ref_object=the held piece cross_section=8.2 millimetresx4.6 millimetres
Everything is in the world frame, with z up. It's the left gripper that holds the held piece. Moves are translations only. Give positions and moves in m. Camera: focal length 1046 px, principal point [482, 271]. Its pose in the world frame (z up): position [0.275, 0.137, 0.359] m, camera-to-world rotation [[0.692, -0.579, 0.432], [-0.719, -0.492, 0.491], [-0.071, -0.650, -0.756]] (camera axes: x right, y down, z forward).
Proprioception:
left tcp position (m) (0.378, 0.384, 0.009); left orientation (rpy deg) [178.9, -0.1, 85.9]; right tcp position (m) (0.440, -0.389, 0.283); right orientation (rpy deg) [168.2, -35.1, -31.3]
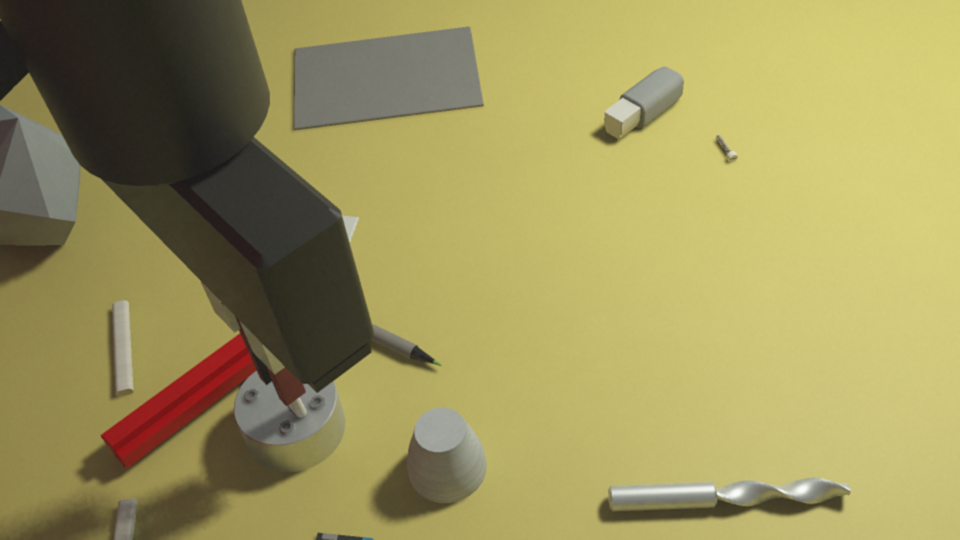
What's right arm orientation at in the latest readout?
[168.2, -35.1, -31.3]
